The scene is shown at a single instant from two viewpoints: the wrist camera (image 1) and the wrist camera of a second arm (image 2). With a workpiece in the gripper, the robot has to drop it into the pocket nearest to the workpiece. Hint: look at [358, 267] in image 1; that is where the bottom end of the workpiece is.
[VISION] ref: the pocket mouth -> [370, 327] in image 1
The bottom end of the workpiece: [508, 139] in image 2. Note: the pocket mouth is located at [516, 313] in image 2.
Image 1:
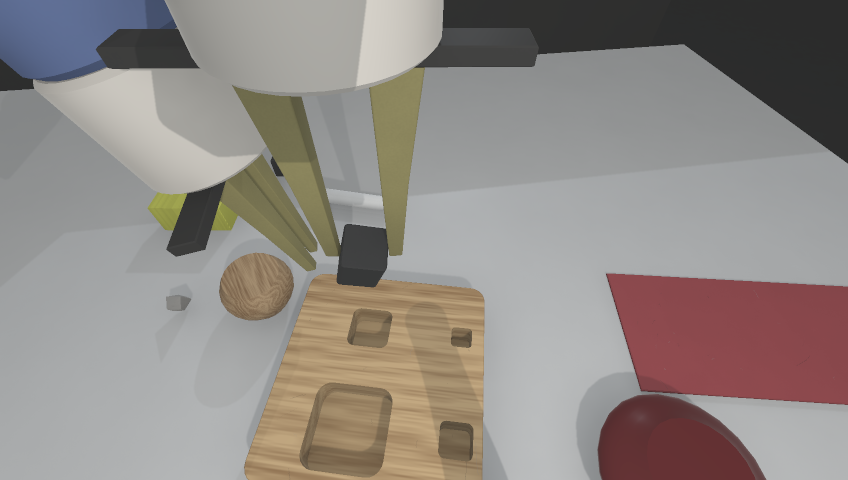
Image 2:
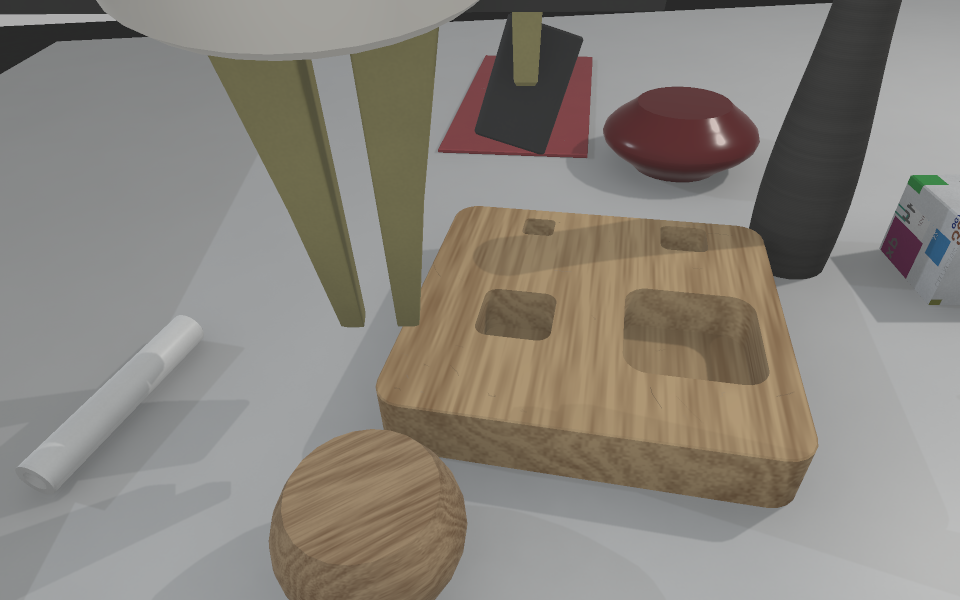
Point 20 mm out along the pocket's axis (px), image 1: [366, 313]
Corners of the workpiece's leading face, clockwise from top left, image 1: [341, 247], [377, 251], [375, 286], [337, 283]
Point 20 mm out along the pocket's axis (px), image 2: [516, 268]
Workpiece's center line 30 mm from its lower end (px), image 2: [541, 36]
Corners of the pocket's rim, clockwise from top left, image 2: [487, 287], [557, 294], [549, 342], [472, 333]
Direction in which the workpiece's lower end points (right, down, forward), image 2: [-0.29, 0.87, 0.39]
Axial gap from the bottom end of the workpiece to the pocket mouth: 68 mm
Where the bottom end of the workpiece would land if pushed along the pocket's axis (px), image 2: [509, 312]
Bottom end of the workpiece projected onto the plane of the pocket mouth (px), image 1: [371, 323]

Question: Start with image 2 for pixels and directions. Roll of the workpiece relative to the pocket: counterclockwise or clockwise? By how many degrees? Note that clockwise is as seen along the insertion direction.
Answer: Counterclockwise, 8 deg

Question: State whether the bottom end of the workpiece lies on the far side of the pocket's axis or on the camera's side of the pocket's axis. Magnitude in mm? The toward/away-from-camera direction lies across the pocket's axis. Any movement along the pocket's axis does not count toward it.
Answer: Far side, 1 mm

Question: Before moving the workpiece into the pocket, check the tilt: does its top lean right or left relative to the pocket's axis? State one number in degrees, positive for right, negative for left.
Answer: 18

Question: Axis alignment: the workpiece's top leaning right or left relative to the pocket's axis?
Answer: Right

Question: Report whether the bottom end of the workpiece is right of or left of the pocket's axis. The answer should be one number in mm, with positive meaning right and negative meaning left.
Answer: -3

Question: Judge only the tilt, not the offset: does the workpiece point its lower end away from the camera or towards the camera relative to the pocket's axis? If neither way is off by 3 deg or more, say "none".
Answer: Towards

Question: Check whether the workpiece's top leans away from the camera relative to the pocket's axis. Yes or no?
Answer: Yes
